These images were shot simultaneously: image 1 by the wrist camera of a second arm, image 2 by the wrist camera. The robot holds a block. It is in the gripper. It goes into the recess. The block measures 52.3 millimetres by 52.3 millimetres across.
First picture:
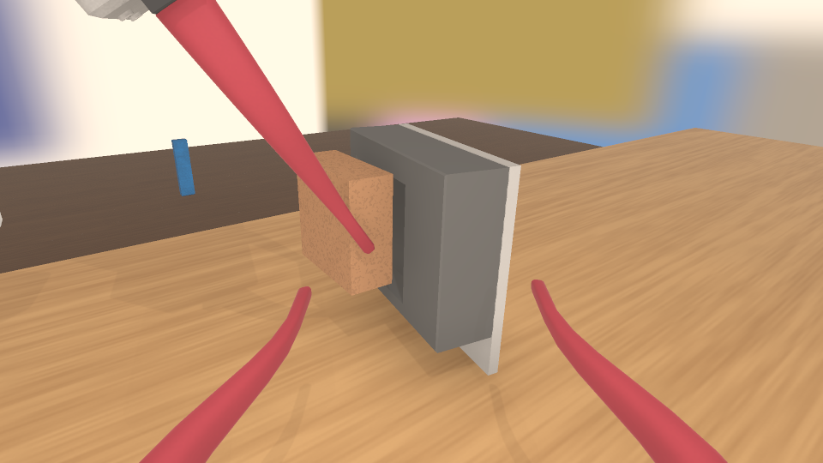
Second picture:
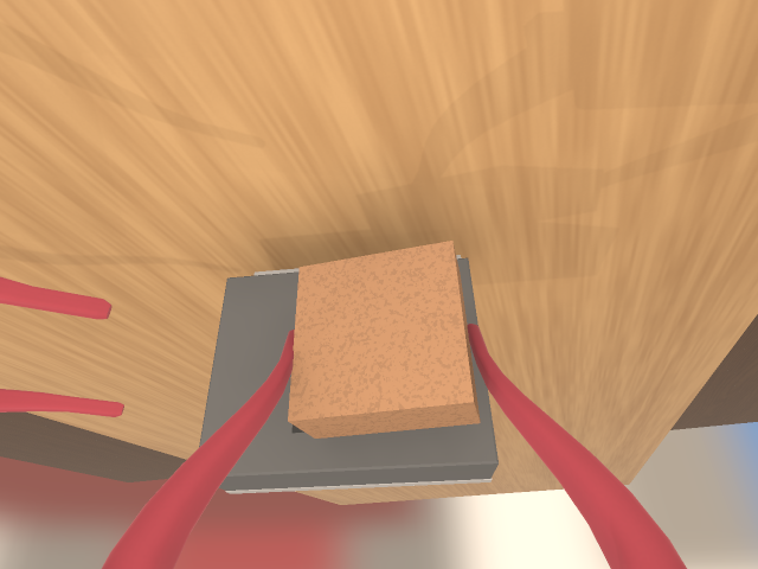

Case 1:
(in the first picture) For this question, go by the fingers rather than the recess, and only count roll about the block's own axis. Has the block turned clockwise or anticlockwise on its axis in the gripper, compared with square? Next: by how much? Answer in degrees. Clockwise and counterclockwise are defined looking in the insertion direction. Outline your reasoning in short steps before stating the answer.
Across its leading end, its midline runs from (361, 160) to (363, 262)
Square in the fingers, that would run from (362, 160) to (363, 262)
So it's rolled about 0°
So: 0°

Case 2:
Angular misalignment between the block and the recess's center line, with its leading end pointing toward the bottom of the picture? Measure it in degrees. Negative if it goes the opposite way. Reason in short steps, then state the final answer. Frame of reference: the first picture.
Leading end at (362, 214)
20 mm back along its center line: (325, 221)
If it were straight, that would be at (322, 219)
The difference has a component of 2.4 px toward the bottom of the picture
At about 2.16 px/mm, that's 2.4 / 2.16 = 1.1 mm
Its rear end leans asin(1.1 / 20) = 3° that way, so its leading end points toward the top of the picture
So: -3

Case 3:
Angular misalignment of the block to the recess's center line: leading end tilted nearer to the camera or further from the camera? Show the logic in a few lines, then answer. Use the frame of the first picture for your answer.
If it were straight, the block would be seen about 70° from end-on
It's seen about 62° from end-on
Its rear end leans 70 - 62 = 8° nearer to the camera, so its leading end points further from the camera
So: Further

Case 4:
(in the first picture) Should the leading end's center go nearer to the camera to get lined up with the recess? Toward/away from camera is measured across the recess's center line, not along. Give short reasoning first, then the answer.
The first picture: leading end at (362, 214), recess at (378, 225)
The second picture: leading end at (391, 352), recess at (375, 347)
Let g be the gap along the axis, d the offset away from the first picture's camera, and s the offset downward in the first picture
s ≈ -6.7 mm
In the first picture it looks 6.5 mm out along the axis: 0.93 g + 0.37 d + 0.01 s = 6.5
In the second picture it looks 4.6 mm across the axis (right is positive): 0.99 d - 0.15 s = 4.6
Solving: g = 5.6 mm, d = 3.6 mm
So: Yes

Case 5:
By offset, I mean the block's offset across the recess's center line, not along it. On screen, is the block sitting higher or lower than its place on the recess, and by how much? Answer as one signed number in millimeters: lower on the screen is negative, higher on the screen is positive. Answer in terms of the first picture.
+6.7 mm

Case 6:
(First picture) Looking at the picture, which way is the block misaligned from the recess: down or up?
Up
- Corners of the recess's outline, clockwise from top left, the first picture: (355, 155), (405, 184), (402, 303), (357, 256)
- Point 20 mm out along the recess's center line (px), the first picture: (338, 231)
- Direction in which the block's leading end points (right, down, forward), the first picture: [0.81, -0.21, 0.55]
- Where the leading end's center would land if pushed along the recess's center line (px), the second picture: (393, 359)
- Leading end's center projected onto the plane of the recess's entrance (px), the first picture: (373, 212)
